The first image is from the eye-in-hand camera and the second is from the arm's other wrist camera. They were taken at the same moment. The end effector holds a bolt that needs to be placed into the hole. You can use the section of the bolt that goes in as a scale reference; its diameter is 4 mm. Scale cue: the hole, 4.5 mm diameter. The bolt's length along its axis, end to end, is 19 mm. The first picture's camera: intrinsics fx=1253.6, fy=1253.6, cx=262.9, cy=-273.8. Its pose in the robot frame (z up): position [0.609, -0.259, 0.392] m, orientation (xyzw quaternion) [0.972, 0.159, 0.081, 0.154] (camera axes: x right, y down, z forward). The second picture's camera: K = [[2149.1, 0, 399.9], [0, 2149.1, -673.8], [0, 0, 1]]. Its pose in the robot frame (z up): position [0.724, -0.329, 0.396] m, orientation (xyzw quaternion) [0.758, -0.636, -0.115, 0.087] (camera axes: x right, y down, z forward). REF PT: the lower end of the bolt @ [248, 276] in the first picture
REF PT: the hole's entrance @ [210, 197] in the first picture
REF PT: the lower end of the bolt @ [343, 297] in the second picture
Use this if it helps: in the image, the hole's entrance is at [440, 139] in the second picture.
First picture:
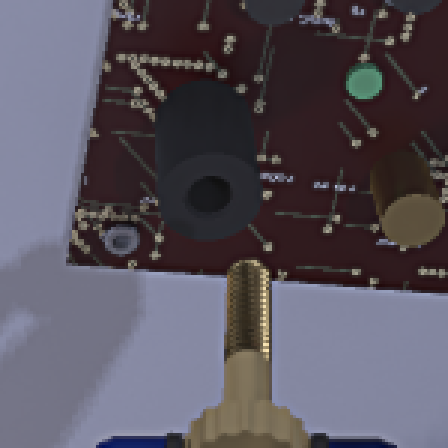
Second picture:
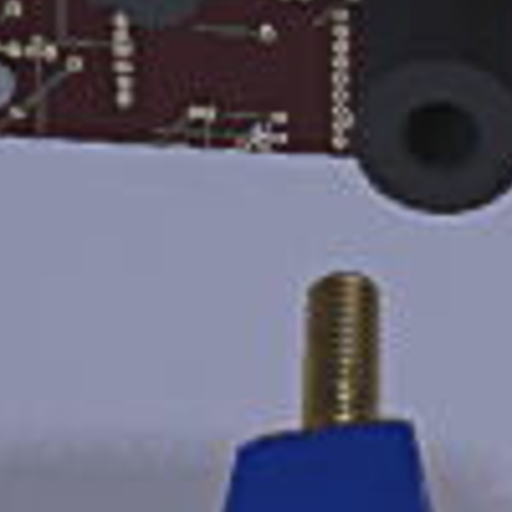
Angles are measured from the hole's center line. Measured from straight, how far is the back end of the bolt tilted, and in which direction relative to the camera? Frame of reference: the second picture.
5°, away from the camera
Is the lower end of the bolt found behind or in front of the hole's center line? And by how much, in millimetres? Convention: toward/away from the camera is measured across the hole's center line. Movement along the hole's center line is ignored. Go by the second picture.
in front, 1.3 mm
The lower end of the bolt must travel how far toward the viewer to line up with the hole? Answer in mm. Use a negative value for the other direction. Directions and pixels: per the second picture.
-1.3
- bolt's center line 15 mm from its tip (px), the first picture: [247, 427]
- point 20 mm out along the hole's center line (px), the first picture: [226, 356]
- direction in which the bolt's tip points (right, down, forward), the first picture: [0.00, -0.37, 0.93]
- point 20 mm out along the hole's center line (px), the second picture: [421, 396]
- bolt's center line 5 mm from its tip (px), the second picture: [341, 376]
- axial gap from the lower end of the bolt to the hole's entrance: 15.2 mm
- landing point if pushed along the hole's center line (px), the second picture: [367, 112]
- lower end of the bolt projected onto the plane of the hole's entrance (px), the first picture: [233, 163]
